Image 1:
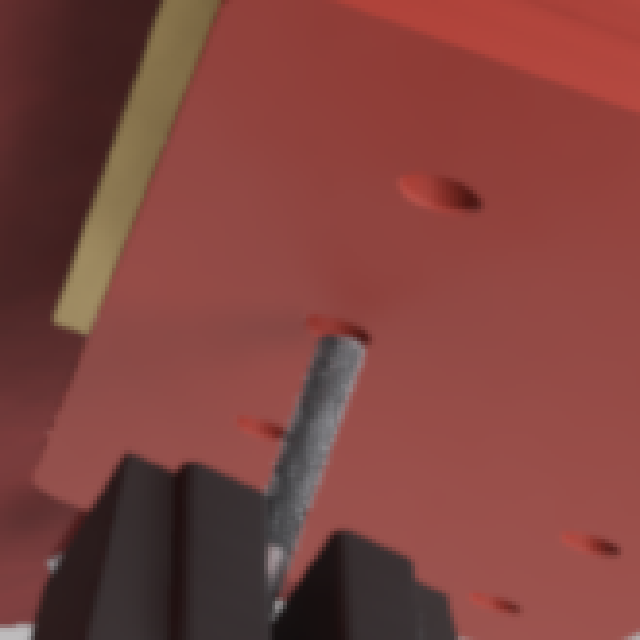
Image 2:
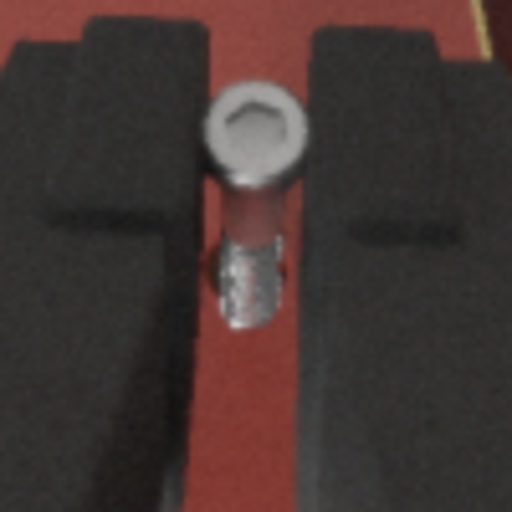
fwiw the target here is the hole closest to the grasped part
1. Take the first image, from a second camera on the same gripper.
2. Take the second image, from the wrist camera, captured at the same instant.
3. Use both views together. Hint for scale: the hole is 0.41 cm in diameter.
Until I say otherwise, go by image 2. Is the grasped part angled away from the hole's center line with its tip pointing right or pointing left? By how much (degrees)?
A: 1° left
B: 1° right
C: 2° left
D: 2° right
C
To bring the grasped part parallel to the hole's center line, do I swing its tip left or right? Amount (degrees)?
right, 2°
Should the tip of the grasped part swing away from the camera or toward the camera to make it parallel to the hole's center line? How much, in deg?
0°
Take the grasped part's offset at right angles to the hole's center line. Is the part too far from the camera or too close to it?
Too close to the camera, by 2 mm.
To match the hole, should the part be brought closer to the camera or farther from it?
Farther
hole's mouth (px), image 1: [337, 331]
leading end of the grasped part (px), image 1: [342, 343]
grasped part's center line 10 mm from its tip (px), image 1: [289, 494]
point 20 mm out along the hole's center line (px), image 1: [241, 636]
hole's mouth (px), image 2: [247, 266]
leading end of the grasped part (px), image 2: [248, 301]
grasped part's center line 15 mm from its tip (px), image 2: [252, 208]
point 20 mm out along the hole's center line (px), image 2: [236, 131]
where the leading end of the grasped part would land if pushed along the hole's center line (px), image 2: [249, 309]
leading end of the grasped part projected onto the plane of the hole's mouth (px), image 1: [349, 321]
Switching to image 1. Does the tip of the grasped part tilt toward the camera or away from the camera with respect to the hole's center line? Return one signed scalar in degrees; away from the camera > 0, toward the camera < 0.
1
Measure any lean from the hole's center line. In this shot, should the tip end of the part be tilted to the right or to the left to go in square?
It should be tilted to the left.
